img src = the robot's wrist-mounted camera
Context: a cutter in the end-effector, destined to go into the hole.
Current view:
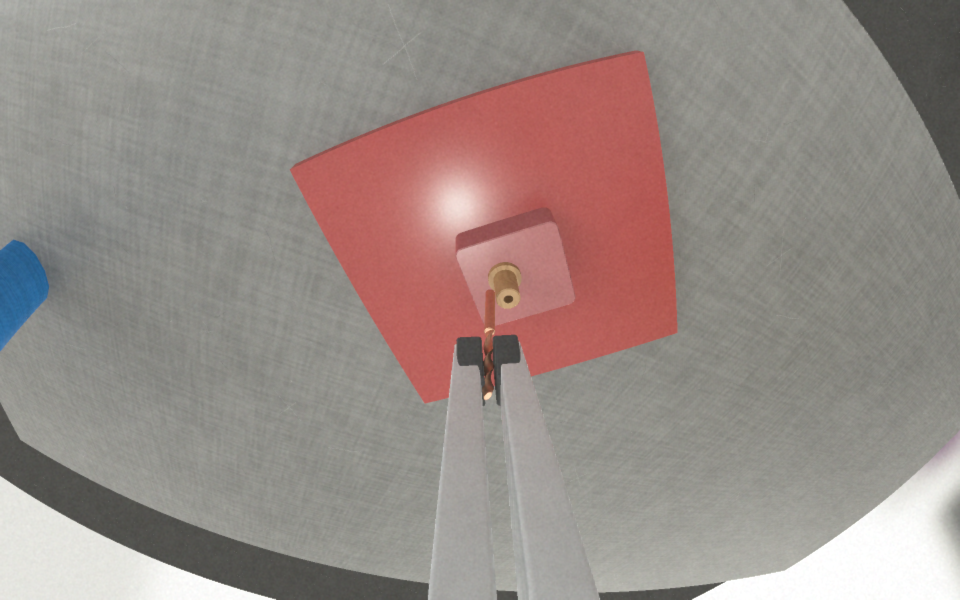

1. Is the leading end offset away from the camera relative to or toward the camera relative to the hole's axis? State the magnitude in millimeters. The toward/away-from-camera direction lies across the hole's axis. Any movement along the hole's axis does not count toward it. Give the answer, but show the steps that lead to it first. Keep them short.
Leading end at (490, 292), hole at (508, 299)
Gap along the axis ≈ 0.9 mm
Pushed straight in, it lands at (490, 291)
Its miss has a component of 10.6 px toward the camera
Scale that way ≈ 2.26 px/mm
Offset = 10.6 / 2.26 = 4.7 mm
Final answer: 4.7 mm toward

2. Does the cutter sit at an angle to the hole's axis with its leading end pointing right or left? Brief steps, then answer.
Leading end at (490, 292)
30 mm back along its center line: (489, 349)
If it were straight, that would be at (496, 349)
The difference has a component of 7.8 px left
At about 3.31 px/mm, that's 7.8 / 3.31 = 2.4 mm
Its back end leans asin(2.4 / 30) = 5° that way, so its leading end points right
Final answer: Right
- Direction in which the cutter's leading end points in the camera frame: [0.03, -0.59, 0.81]
